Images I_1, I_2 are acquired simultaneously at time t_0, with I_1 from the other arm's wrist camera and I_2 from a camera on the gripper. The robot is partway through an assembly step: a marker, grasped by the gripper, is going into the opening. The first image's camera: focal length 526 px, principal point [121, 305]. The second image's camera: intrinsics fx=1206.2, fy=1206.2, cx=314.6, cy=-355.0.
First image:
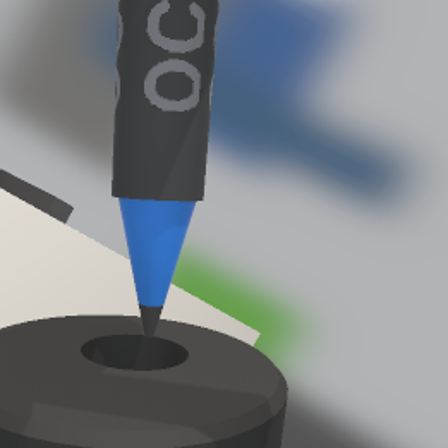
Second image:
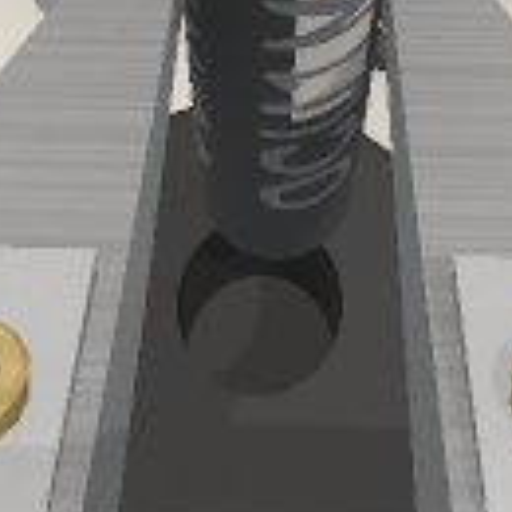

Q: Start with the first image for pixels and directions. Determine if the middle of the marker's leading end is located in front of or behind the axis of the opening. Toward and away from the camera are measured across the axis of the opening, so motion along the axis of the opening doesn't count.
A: behind
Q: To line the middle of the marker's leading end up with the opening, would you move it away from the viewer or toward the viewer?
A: toward
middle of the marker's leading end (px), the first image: [149, 336]
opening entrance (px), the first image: [134, 350]
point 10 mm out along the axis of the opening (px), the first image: [137, 296]
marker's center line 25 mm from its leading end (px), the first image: [157, 198]
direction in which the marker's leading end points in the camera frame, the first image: [-0.04, 0.97, 0.25]
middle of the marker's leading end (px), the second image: [275, 253]
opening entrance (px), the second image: [260, 301]
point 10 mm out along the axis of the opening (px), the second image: [260, 274]
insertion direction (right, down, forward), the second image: [-0.03, 0.69, 0.73]
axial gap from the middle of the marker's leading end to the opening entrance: 2 mm
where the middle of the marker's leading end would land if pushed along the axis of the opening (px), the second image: [275, 258]
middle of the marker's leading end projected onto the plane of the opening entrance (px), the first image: [148, 343]
